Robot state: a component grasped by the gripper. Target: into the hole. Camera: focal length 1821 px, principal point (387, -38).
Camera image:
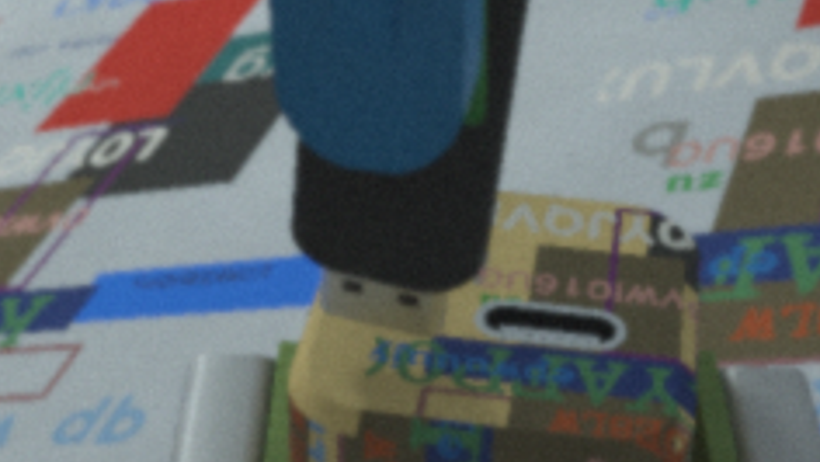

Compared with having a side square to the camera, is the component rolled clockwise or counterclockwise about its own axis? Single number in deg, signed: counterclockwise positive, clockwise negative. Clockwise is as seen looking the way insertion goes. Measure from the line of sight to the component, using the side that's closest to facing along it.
-9

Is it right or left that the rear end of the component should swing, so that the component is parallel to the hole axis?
Left

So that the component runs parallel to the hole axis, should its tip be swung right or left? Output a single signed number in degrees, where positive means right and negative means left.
+5

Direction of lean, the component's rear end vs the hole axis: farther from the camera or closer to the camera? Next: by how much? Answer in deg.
10 degrees closer

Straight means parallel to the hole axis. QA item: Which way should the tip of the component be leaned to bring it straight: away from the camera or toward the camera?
The tip should be leaned 10° toward the camera.

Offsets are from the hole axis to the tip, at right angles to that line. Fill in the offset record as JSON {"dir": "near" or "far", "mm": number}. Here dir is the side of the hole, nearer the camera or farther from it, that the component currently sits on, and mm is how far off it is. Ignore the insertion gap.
{"dir": "near", "mm": 3}

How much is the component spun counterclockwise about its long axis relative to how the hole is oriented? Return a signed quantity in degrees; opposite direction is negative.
-4
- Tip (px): (381, 315)
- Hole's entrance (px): (550, 324)
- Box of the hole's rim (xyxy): [483, 305, 616, 344]
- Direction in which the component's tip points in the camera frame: [-0.08, 0.80, 0.60]
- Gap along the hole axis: 0.002 m
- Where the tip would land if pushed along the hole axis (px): (380, 342)
